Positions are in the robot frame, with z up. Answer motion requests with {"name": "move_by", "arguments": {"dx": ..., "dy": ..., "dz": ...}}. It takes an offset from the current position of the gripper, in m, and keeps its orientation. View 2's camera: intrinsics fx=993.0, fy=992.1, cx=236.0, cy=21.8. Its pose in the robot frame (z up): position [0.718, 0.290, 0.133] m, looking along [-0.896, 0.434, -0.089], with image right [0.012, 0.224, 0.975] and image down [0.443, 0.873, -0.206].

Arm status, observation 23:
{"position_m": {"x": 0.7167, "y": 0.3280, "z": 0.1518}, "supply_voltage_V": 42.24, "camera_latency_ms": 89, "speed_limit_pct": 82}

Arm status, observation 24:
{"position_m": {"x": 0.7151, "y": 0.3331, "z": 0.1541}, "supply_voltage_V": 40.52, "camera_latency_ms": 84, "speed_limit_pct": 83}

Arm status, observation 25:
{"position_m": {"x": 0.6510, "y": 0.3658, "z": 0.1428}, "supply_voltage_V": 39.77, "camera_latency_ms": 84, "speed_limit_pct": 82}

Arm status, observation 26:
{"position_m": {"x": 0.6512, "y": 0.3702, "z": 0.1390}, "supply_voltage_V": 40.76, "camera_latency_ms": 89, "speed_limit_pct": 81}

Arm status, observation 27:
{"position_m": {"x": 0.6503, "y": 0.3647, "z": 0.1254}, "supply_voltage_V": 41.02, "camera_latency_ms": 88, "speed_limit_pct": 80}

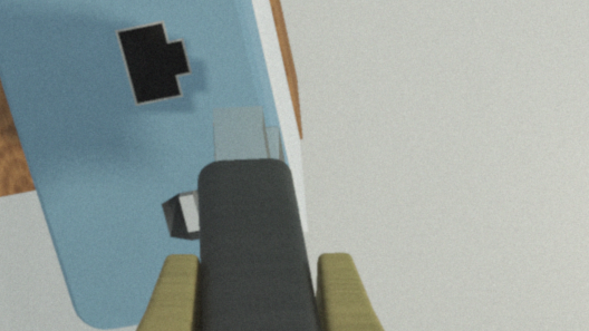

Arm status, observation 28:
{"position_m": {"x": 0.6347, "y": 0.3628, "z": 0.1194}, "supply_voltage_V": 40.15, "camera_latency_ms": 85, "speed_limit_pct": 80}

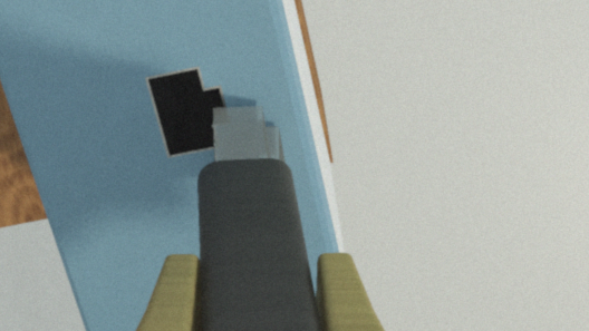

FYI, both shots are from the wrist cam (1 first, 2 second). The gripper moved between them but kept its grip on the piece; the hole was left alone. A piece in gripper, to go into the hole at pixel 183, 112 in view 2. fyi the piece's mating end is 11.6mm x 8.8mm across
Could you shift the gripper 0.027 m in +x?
{"name": "move_by", "arguments": {"dx": 0.0270, "dy": 0.0000, "dz": 0.0000}}
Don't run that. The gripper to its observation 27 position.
{"name": "move_by", "arguments": {"dx": 0.0156, "dy": 0.0019, "dz": 0.0060}}
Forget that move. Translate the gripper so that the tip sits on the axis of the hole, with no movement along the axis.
{"name": "move_by", "arguments": {"dx": -0.0006, "dy": -0.0056, "dz": -0.0064}}
